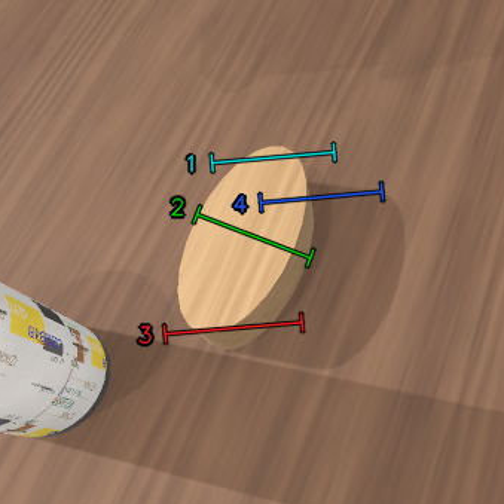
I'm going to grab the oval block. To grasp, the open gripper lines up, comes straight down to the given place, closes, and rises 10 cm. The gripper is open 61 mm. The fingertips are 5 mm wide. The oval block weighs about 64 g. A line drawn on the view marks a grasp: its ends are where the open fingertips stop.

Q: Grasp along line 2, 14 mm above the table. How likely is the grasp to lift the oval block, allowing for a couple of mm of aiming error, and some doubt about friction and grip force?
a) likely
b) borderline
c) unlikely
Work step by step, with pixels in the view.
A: Open fingertips: [197, 214] and [310, 257]
Way in: clear.
The fingers overlap it by 15 mm from their tips.
Width at the pads: 47 mm
Once gripped, the pads press on it about 5° from head-on.
Weight: about 64 g
Center of mass: [251, 247], 6 mm horizontally from the middle of where it's gripped
The pads can hold that.
Answer: a
